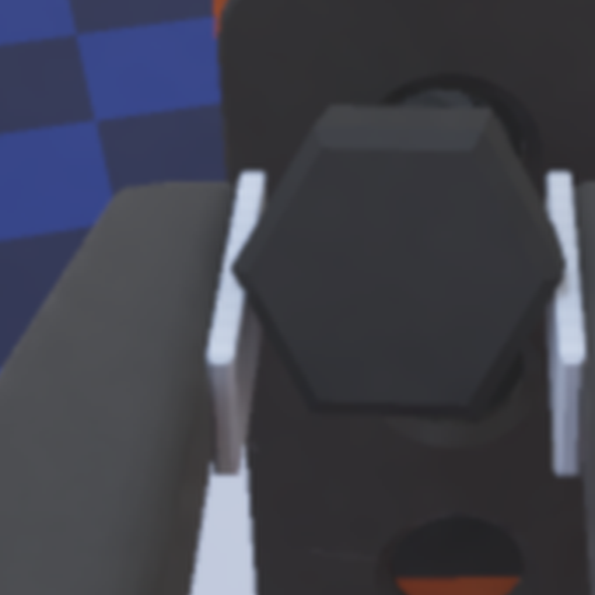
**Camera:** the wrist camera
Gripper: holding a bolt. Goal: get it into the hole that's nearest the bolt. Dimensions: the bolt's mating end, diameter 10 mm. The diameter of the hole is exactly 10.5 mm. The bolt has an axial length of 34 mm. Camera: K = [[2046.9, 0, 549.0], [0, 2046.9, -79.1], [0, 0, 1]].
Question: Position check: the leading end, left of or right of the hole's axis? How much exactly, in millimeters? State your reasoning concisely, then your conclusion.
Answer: Leading end at (444, 158), hole at (450, 154)
Gap along the axis ≈ 2.7 mm
Pushed straight in, it lands at (444, 139)
Its miss has a component of 6.2 px left
Scale that way ≈ 14.19 px/mm
Offset = 6.2 / 14.19 = 0.4 mm
Final answer: Left, 0.4 mm
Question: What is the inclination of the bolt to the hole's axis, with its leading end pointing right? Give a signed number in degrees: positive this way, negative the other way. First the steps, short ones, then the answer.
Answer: Leading end at (444, 158)
30 mm back along its center line: (401, 260)
If it were straight, that would be at (437, 437)
The difference has a component of 39.1 px left
At about 18.13 px/mm, that's 39.1 / 18.13 = 2.2 mm
Its back end leans asin(2.2 / 30) = 4° that way, so its leading end points right
Final answer: 4
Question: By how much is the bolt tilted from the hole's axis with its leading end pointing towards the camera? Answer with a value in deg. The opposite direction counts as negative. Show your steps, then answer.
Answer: If it were straight, the bolt would be seen about 31° from end-on
It's seen about 11° from end-on
Its back end leans 31 - 11 = 20° towards the camera, so its leading end points away from the camera
Final answer: -20
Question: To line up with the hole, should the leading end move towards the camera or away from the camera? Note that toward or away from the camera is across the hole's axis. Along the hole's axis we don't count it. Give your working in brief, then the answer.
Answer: Leading end at (444, 158), hole at (450, 154)
Gap along the axis ≈ 2.7 mm
Pushed straight in, it lands at (444, 139)
Its miss has a component of 15.7 px towards the camera
Scale that way ≈ 12.26 px/mm
Offset = 15.7 / 12.26 = 1.3 mm
Final answer: Away
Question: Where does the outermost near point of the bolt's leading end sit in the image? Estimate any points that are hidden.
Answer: (447, 90)
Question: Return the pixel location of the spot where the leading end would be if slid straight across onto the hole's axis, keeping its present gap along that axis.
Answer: (450, 174)
